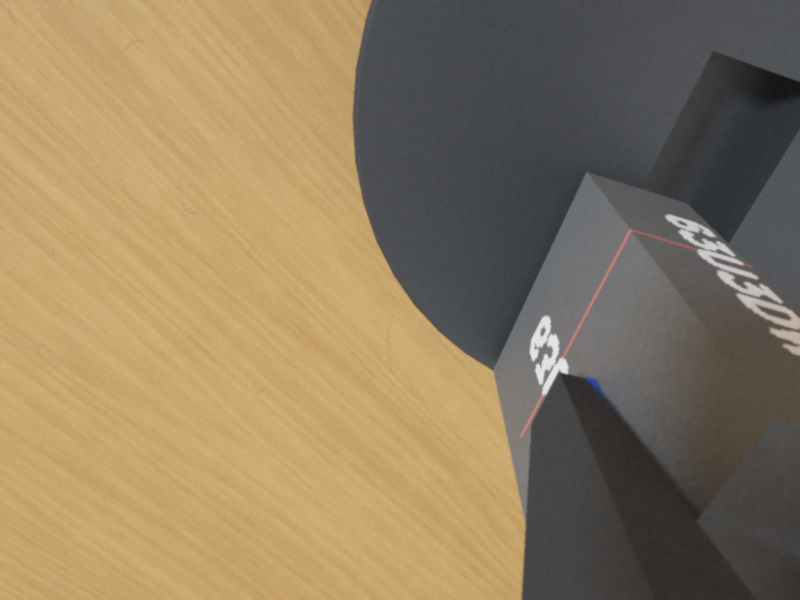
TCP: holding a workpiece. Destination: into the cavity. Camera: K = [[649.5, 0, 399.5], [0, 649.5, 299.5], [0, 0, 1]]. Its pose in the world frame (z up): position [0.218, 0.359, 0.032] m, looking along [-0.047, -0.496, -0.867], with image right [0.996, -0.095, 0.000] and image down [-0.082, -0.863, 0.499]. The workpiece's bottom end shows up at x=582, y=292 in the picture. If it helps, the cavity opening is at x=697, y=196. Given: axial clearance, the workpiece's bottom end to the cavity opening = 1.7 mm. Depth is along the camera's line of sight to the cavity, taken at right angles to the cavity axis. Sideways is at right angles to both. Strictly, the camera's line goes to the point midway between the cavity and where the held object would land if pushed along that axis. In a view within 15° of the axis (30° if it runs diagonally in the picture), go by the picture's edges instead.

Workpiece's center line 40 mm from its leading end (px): x=677, y=483
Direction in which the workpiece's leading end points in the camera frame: [0.00, -0.50, 0.87]
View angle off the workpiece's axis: 33 degrees
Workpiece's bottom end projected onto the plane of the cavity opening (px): x=580, y=287
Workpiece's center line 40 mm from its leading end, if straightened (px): x=677, y=483
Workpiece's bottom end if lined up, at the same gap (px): x=702, y=201

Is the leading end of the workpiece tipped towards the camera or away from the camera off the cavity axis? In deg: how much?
0 degrees

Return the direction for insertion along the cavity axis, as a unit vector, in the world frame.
[0.00, 0.00, -1.00]

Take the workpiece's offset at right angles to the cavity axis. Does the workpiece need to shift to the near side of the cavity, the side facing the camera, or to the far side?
near

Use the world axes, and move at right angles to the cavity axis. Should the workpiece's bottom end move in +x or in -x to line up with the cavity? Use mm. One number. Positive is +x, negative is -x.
16.4

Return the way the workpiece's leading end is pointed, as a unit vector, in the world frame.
[0.00, 0.00, -1.00]

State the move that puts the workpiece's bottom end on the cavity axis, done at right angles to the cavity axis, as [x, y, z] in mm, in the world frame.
[16.4, 13.7, 0.0]

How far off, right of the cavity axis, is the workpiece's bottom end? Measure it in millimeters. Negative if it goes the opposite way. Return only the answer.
-21.4

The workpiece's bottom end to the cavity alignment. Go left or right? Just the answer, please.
Right
